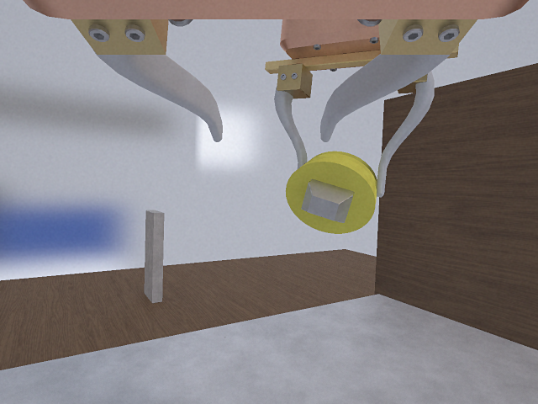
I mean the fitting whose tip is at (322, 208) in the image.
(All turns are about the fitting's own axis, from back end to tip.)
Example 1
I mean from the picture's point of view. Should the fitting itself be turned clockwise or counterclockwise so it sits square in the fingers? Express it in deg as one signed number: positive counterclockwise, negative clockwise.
+16

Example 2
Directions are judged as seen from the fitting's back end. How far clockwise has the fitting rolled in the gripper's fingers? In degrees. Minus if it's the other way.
-16

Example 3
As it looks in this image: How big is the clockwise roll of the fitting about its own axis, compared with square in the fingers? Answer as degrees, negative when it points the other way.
+16

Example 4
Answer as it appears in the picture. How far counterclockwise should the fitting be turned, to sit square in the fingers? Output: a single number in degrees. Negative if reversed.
+16

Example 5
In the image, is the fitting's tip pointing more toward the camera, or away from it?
toward
